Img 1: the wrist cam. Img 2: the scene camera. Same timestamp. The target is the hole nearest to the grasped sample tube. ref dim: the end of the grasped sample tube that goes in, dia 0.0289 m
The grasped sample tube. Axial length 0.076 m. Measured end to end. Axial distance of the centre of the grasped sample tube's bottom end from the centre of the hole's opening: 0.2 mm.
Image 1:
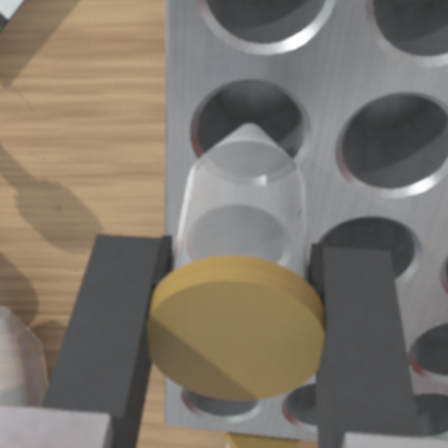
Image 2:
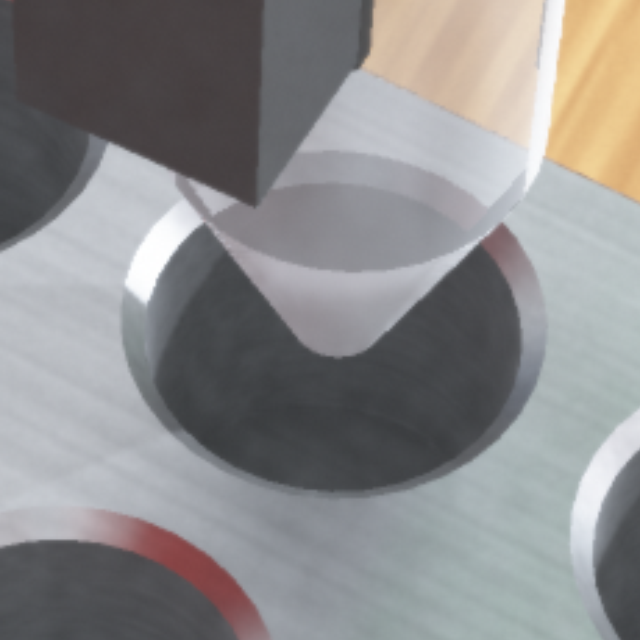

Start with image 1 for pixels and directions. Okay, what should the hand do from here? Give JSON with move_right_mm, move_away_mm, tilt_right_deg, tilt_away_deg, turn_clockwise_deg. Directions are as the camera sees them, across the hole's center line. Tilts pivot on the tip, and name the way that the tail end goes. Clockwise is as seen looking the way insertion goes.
{"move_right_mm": 0.1, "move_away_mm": 0.2, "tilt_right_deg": 0, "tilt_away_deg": 0, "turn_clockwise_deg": 0}
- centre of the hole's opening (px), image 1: (250, 135)
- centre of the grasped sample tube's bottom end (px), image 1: (249, 135)
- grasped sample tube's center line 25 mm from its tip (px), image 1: (245, 189)
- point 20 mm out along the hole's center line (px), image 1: (247, 178)
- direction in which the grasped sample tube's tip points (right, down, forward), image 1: [0.10, -0.69, 0.72]
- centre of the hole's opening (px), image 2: (334, 319)
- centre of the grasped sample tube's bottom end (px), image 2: (337, 318)
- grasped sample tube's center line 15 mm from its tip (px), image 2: (344, 203)
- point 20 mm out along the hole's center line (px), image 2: (343, 163)
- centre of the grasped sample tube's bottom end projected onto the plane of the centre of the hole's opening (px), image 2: (337, 320)
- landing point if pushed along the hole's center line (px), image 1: (249, 135)
